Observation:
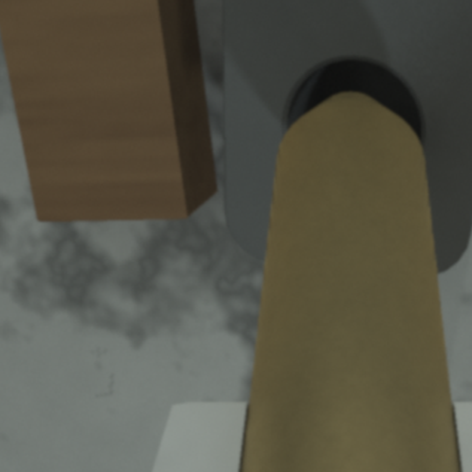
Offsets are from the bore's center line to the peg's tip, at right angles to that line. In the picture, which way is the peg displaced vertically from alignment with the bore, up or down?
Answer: Up

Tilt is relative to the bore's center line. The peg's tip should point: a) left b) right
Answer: b

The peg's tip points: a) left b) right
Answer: a

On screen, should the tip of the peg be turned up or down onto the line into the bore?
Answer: down

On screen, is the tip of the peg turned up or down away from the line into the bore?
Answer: up

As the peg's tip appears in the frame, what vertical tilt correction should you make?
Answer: Tip tilted down
